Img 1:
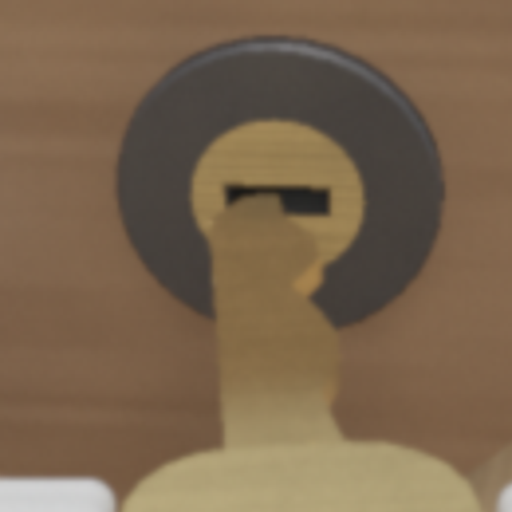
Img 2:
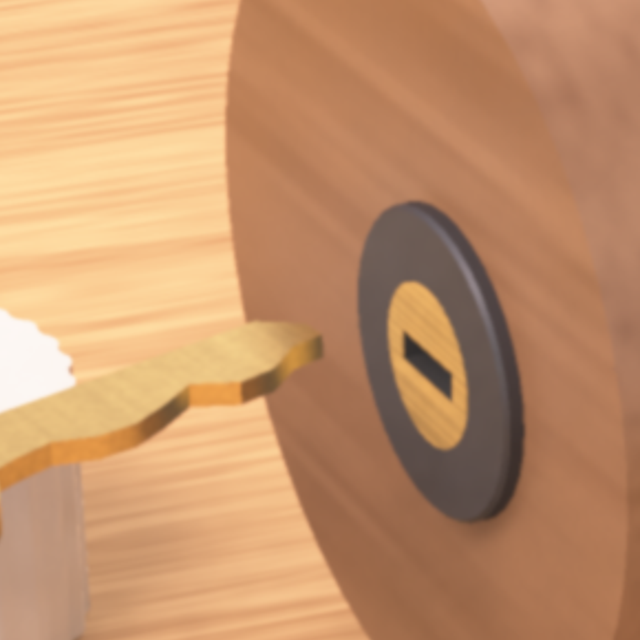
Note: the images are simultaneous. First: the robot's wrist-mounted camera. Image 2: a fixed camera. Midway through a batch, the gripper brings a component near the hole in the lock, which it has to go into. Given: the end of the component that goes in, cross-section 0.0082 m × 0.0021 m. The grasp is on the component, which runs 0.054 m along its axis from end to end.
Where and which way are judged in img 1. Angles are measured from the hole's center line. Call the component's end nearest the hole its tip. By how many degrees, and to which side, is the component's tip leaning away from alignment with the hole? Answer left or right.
9.9 degrees, left
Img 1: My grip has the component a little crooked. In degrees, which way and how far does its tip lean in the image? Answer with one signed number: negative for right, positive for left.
9.9°
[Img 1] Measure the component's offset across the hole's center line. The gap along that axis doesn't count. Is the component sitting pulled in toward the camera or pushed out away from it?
Pulled in toward the camera, 4.9 mm.
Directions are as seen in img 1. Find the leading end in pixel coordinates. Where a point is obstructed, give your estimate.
[262, 207]
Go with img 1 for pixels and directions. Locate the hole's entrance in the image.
[277, 200]
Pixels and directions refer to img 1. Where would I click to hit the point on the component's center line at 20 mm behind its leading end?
[278, 352]
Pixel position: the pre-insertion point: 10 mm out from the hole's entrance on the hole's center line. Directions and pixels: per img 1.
[262, 262]
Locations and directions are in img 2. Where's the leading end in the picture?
[314, 340]
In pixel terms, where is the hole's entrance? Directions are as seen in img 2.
[427, 365]
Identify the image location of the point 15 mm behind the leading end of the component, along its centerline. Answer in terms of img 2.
[159, 396]
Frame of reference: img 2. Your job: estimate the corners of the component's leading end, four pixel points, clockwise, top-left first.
[304, 323], [322, 334], [323, 357], [305, 346]
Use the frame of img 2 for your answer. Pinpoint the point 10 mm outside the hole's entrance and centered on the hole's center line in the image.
[318, 392]
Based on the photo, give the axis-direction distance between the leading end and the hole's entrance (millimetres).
10.4
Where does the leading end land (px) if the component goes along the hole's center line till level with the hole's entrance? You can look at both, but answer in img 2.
[427, 312]
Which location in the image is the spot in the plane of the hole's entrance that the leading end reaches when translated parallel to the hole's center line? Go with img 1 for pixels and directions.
[277, 144]
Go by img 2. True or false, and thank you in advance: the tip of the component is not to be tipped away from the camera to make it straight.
True
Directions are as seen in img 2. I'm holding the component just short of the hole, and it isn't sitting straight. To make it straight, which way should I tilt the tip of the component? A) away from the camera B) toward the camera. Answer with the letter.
B
